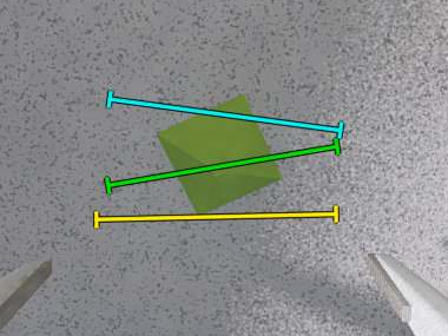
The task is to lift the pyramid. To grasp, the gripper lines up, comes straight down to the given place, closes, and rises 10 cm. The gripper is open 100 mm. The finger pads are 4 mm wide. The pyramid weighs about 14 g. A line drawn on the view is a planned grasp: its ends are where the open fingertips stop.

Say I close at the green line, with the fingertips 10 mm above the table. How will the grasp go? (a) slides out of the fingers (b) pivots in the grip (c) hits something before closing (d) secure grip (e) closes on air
a
